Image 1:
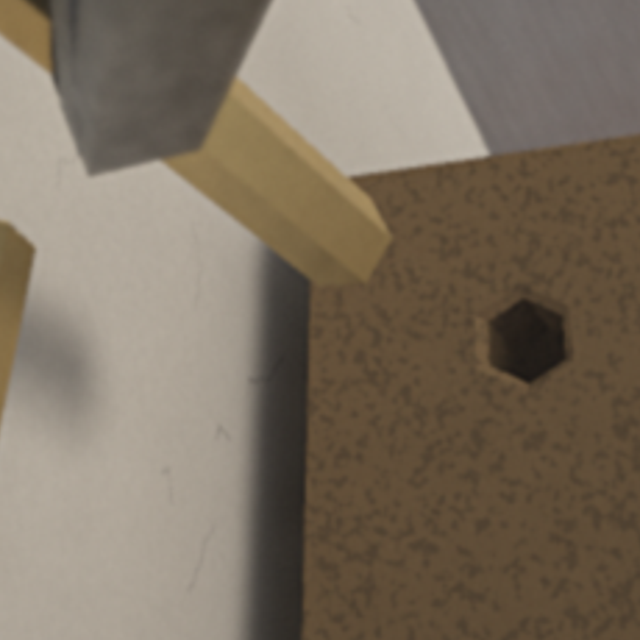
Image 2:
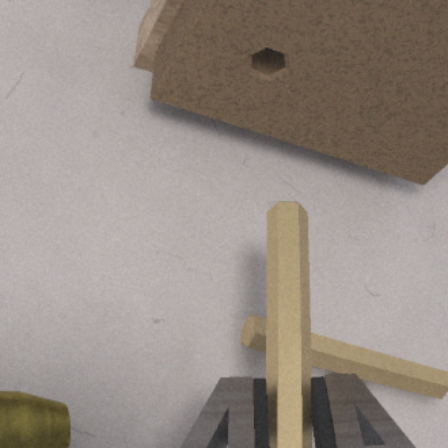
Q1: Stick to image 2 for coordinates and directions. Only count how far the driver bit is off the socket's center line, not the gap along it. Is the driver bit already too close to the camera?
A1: No
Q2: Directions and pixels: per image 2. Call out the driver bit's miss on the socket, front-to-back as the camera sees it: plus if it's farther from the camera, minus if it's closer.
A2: +4 mm
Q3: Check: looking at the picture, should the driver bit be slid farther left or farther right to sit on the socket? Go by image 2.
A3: Farther left
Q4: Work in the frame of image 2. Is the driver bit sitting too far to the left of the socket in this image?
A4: No
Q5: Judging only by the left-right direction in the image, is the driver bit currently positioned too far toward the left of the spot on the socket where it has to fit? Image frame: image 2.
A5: No
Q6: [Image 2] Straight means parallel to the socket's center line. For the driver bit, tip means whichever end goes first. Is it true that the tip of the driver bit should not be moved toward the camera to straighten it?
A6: Yes
